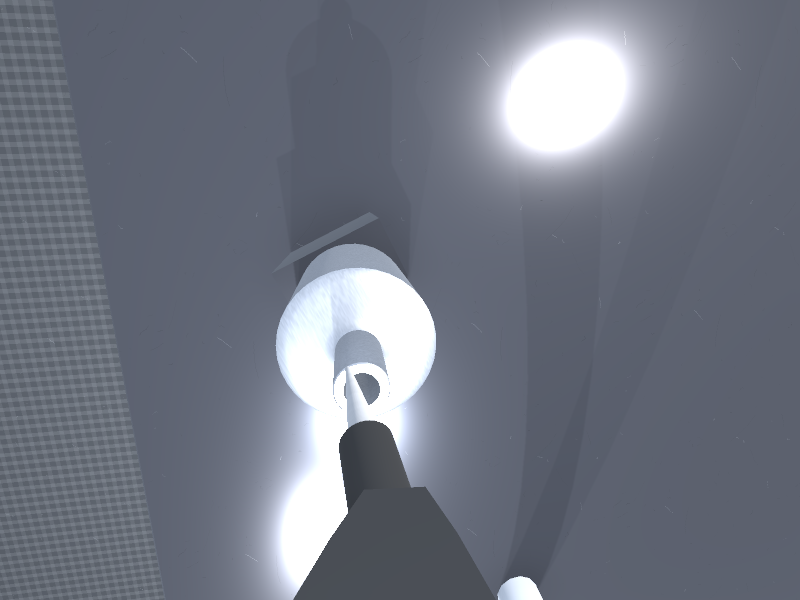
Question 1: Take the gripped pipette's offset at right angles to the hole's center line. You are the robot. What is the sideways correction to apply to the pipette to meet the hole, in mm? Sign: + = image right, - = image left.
+3.5 mm

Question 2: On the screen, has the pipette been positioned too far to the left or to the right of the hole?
It has been positioned too far to the left.

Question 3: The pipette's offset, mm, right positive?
-3.5 mm

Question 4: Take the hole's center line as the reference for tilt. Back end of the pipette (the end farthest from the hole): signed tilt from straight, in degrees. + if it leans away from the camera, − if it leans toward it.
5.0°

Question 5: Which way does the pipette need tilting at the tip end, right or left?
Right

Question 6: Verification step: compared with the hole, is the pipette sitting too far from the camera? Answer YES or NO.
NO

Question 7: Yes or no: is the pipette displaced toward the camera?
Yes

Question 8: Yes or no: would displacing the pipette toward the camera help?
No
